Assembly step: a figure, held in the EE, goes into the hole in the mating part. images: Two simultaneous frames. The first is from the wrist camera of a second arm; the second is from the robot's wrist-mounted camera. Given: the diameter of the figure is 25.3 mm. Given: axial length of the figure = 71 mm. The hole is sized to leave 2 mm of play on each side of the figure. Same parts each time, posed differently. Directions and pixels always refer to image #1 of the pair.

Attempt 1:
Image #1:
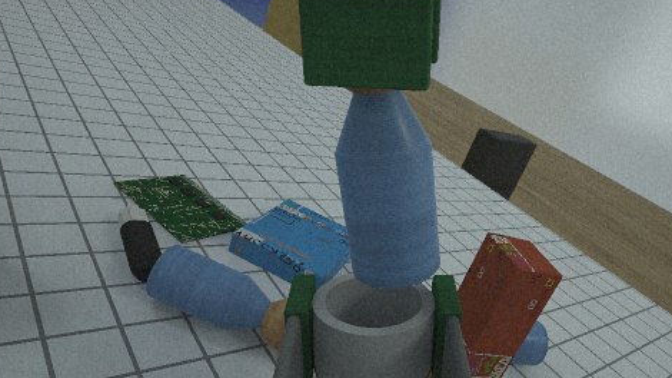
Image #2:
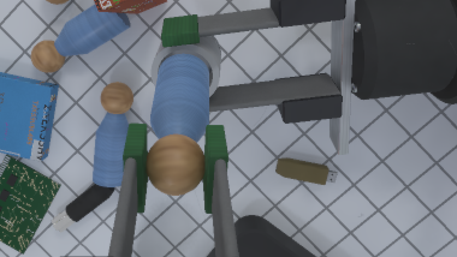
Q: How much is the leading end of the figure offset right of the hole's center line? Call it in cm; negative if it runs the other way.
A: +0.64
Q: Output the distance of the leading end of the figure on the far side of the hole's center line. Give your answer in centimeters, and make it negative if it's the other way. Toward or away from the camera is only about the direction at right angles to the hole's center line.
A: -0.15
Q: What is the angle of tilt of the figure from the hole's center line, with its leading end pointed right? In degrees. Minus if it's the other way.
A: +7
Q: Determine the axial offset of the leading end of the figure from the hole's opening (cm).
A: 1.23

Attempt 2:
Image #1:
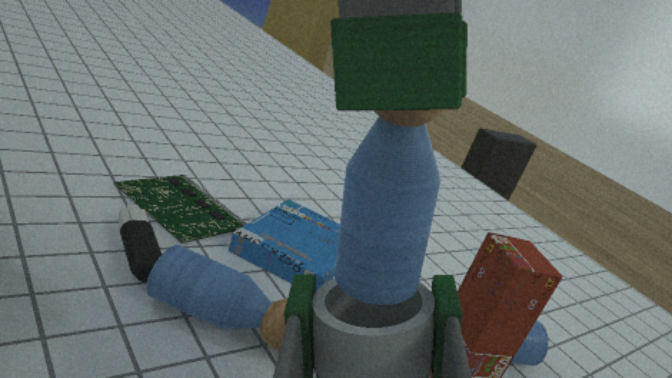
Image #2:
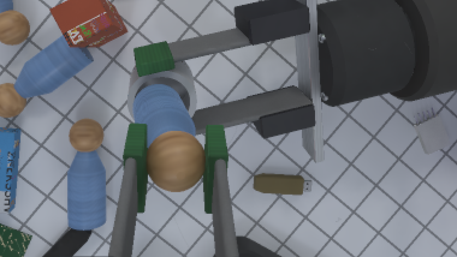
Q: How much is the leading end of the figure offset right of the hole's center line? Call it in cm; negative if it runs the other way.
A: +0.07
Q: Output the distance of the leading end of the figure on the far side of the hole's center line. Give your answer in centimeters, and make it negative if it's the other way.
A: +0.24
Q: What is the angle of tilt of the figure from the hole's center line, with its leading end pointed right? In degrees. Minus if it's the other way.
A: -7
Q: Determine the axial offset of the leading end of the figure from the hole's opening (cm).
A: 0.59

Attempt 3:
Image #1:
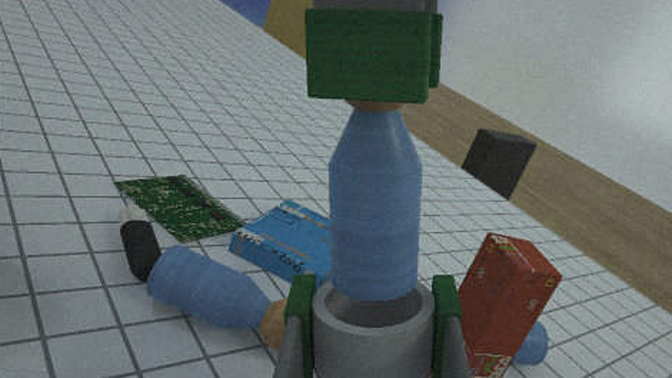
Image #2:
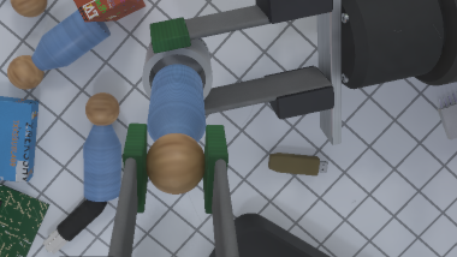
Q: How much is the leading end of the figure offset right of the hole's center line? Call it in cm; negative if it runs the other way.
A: 0.00
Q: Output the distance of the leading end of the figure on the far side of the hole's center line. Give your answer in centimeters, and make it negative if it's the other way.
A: 0.00
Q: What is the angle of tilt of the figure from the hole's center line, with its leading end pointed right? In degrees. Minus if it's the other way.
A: 0
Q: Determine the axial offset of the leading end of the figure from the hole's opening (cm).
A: 0.67
